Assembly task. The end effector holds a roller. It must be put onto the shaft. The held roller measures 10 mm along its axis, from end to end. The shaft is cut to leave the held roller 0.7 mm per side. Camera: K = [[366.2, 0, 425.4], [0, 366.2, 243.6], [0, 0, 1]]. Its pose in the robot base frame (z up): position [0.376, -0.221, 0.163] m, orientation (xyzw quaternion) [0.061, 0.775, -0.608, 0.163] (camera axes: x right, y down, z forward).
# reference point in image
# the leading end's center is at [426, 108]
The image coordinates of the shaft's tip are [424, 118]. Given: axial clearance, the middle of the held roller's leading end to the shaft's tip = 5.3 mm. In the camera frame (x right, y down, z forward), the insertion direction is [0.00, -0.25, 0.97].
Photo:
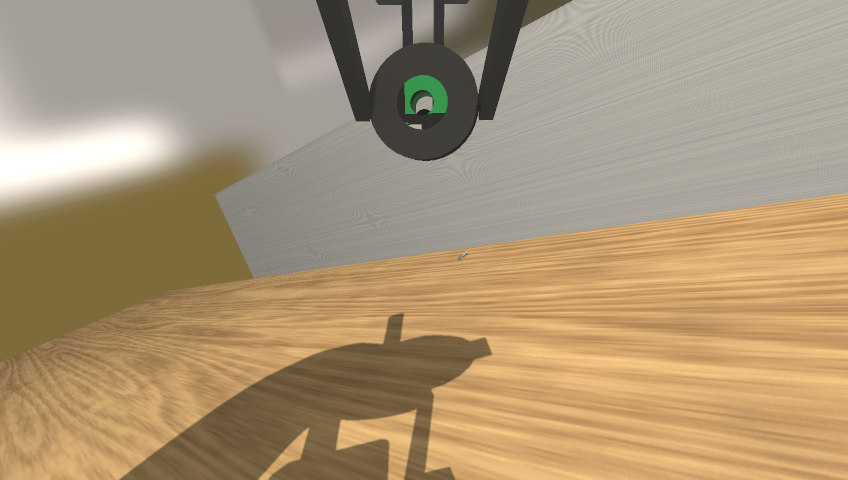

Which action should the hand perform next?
Tilt the roller's rear end 9° right and 5° toward the bottom of the picture, pivoting on its leading end. Move the roller 0.8 mm left and 3.3 mm toward the bottom of the picture. Then guide it straight on.
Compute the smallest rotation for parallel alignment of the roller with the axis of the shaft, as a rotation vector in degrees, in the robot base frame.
[-8, -1, 7]
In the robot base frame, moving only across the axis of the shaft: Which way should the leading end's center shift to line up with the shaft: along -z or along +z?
-z
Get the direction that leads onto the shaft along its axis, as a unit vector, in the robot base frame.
[0.10, -0.99, 0.03]
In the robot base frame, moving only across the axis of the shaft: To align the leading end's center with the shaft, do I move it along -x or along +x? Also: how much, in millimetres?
+x, 1.9 mm
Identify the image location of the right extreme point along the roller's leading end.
[478, 106]
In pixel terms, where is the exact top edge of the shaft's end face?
[424, 108]
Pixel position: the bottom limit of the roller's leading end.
[425, 161]
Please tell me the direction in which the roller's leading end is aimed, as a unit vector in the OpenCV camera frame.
[0.16, -0.16, 0.97]
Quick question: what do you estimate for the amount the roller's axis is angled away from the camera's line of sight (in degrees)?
14°
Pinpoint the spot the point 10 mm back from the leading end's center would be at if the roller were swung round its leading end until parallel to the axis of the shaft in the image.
[426, 105]
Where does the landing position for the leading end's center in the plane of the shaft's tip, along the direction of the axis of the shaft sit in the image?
[426, 109]
